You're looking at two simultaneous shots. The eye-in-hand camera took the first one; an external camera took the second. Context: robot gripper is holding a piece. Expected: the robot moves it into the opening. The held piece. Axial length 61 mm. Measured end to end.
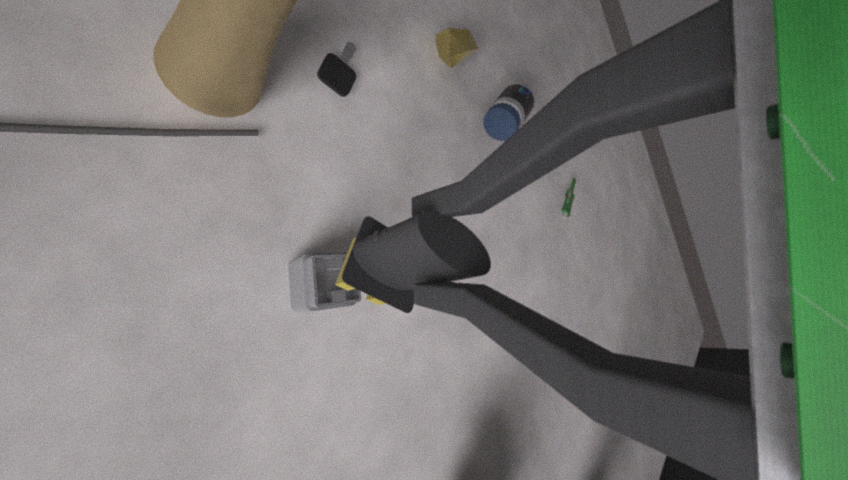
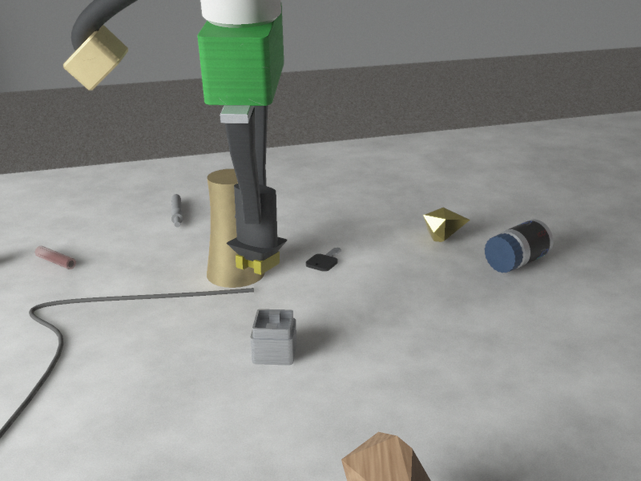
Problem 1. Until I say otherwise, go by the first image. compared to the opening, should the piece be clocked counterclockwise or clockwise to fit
counterclockwise
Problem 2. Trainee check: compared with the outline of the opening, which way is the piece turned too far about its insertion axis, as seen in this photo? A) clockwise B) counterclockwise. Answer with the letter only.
A
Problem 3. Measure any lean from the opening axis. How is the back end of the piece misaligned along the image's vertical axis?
Tilted up
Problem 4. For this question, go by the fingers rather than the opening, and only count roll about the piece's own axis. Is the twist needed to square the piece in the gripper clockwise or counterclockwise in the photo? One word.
counterclockwise
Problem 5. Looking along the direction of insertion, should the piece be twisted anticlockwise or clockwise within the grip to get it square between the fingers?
anticlockwise
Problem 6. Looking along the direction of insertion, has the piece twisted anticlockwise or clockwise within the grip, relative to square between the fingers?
clockwise
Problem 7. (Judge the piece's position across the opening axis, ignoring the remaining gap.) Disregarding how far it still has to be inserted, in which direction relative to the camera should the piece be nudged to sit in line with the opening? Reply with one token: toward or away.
away
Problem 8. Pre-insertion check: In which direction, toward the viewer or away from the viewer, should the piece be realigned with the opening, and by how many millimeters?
Away from the viewer, 9.6 mm
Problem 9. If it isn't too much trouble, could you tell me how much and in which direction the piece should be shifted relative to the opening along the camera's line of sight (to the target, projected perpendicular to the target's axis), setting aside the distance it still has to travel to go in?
9.6 mm away from the camera
